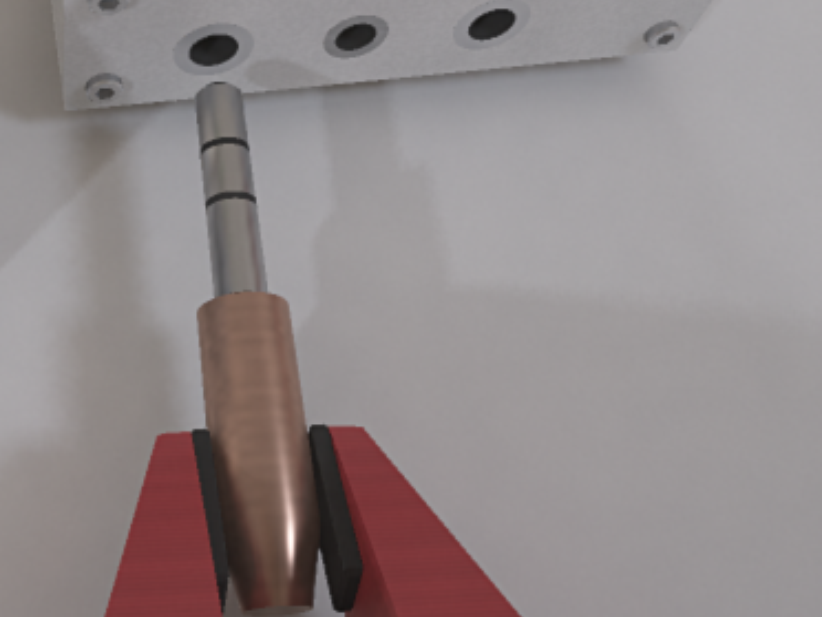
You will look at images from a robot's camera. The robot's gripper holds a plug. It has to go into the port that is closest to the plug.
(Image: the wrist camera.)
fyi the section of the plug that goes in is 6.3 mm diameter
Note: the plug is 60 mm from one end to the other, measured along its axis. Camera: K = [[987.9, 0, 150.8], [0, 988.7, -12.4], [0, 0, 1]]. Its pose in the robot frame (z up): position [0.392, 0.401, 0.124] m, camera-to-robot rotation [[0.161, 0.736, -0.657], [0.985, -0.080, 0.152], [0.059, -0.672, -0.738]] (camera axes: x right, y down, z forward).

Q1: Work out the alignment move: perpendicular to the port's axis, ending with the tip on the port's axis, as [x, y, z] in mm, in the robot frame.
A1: [0.0, 0.8, 0.1]
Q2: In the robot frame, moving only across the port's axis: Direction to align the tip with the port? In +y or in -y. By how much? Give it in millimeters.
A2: 0.8 mm +y
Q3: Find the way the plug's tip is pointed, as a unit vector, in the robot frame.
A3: [-0.99, 0.10, 0.05]
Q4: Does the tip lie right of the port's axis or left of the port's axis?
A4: Left
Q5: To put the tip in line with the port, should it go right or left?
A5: Right
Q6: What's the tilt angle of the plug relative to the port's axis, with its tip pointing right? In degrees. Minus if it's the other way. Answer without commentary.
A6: 6.6
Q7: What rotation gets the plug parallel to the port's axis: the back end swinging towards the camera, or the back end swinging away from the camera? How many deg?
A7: 1.5 deg towards
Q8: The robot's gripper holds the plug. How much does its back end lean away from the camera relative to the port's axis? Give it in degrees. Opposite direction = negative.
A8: 1.5
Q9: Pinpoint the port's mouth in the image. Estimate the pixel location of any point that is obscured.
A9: [213, 50]
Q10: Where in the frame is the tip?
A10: [217, 90]
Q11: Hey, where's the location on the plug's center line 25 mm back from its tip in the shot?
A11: [238, 268]
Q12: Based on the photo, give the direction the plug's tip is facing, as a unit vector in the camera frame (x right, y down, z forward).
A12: [-0.05, -0.78, 0.63]
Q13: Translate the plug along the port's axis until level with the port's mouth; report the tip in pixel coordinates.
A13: [207, 50]
